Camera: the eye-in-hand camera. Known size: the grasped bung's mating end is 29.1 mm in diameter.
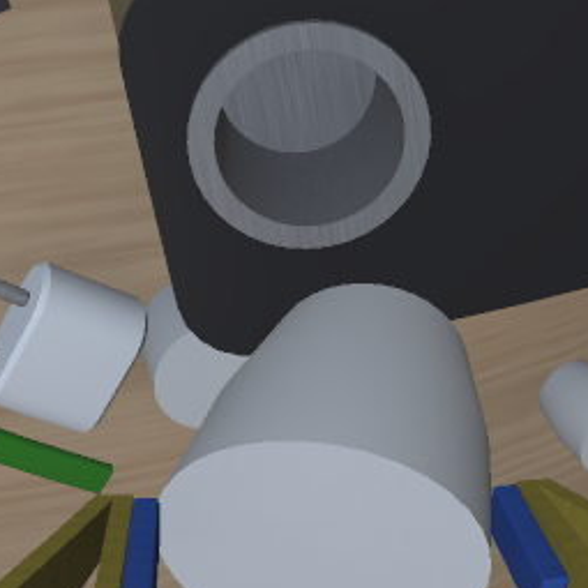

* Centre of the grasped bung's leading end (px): [368, 364]
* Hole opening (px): [310, 141]
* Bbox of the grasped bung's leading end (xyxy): [273, 283, 467, 435]
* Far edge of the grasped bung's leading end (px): [383, 435]
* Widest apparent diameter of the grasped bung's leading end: 196 px
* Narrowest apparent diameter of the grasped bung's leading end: 150 px
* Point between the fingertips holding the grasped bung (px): [328, 516]
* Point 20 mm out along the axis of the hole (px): [322, 197]
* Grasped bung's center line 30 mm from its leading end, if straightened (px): [410, 551]
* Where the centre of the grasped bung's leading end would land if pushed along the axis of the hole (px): [331, 205]
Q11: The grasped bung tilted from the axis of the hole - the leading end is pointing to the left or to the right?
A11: Right
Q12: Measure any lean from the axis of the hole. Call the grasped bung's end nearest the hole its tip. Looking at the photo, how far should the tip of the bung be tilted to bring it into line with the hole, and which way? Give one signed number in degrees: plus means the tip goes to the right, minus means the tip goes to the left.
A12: -16°
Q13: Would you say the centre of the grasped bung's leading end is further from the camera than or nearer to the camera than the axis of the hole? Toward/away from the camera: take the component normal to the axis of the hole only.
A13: Further
